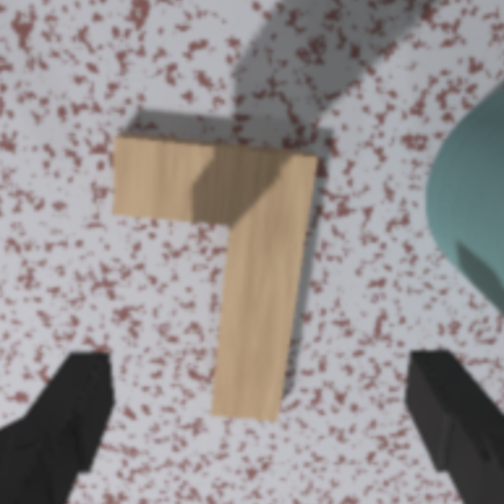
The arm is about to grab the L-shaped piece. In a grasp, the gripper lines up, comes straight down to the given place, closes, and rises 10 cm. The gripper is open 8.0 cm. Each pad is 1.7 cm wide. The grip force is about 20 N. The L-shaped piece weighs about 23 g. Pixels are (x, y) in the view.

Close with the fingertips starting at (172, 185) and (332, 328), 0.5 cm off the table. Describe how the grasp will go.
A finger hits the L-shaped piece on the way in.
